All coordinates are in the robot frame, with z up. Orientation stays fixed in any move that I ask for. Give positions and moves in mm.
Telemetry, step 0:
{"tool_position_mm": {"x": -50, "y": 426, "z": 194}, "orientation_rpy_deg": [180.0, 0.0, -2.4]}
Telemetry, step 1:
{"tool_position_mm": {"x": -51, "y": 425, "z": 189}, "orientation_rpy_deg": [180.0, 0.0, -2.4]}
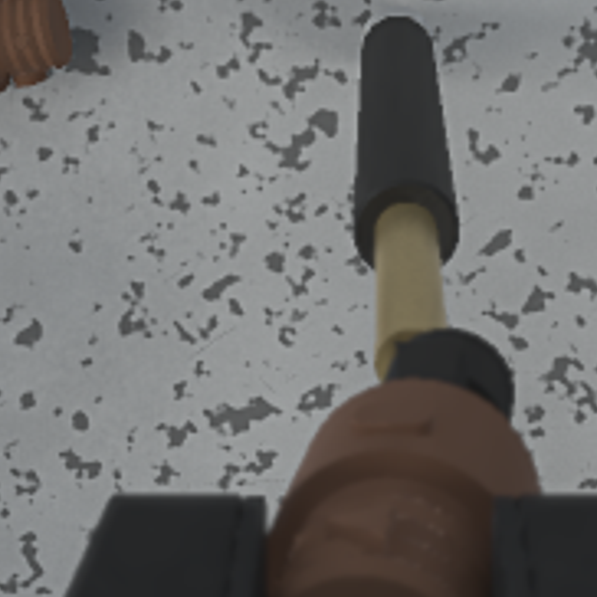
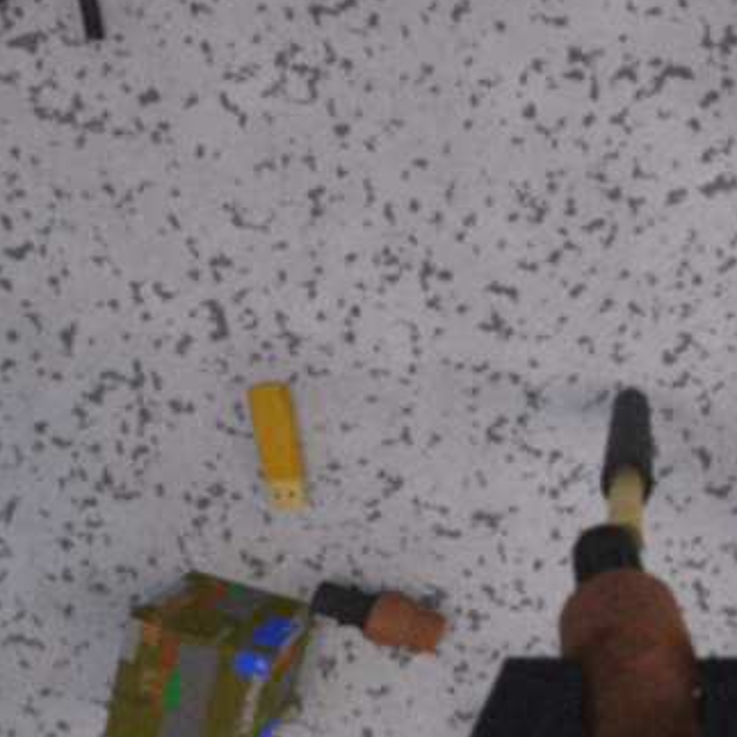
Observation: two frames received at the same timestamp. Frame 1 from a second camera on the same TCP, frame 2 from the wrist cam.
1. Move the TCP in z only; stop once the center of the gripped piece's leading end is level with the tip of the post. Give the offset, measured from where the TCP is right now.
{"x": 0, "y": 0, "z": -6}
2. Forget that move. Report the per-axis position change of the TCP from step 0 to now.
{"x": -1, "y": -1, "z": -5}
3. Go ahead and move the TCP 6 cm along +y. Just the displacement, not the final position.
{"x": 0, "y": 60, "z": 0}
